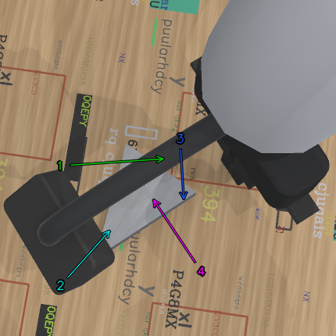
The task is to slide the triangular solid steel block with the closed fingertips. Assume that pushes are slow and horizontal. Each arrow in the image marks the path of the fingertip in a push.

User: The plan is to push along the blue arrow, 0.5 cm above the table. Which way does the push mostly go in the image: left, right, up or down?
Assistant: down

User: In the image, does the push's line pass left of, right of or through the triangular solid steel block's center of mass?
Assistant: Right of it

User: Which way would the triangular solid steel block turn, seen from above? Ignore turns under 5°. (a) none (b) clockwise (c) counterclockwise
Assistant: b
